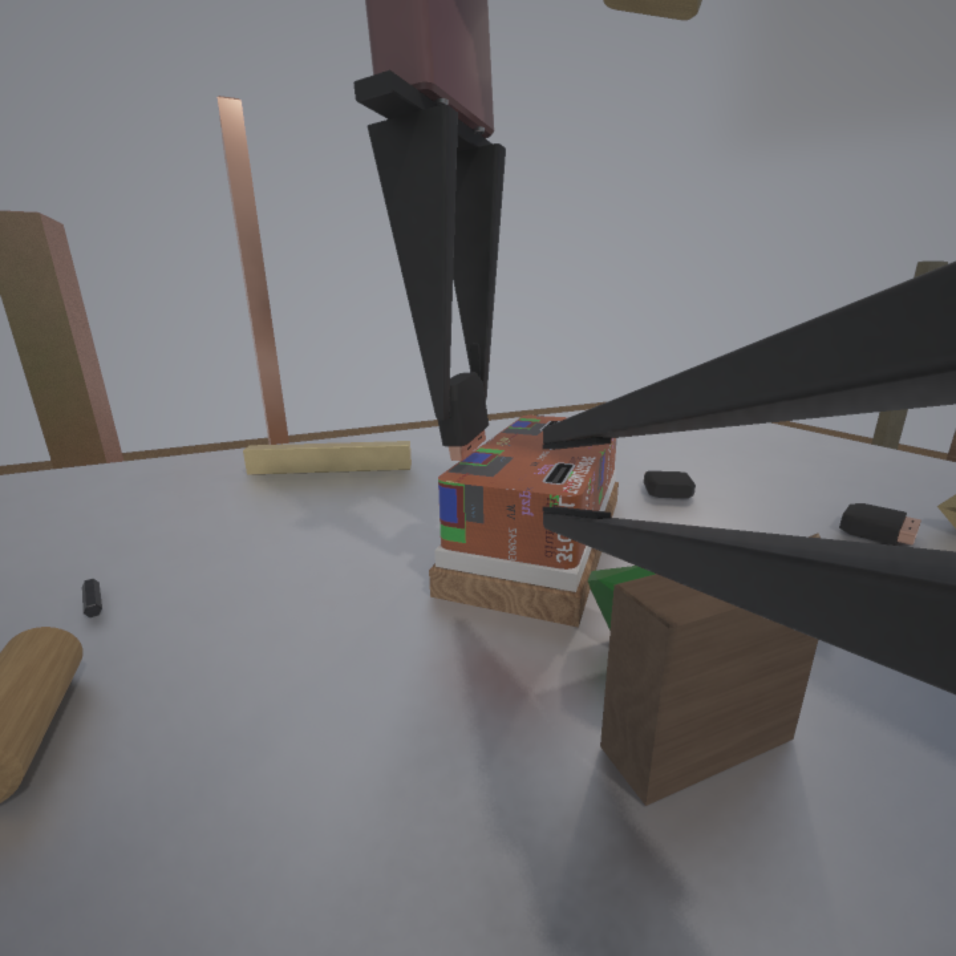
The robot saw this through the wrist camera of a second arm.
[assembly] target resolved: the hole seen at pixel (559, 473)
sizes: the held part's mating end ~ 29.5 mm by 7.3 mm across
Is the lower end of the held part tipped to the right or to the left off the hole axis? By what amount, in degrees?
Right, 8 degrees

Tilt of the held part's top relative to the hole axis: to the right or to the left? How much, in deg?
Left, 8 degrees

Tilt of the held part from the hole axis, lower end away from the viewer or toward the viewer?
Away

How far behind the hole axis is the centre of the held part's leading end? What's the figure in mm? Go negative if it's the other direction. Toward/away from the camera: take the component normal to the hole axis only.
11.3

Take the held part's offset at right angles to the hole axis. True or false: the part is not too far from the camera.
False

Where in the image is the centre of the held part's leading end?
(469, 449)

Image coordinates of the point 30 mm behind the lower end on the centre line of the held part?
(459, 389)

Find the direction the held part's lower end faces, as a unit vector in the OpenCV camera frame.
[0.15, 0.91, 0.39]

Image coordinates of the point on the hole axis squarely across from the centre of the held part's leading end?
(560, 456)

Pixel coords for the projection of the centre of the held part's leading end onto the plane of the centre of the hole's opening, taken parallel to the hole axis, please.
(469, 464)

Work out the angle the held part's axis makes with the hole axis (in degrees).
9 degrees
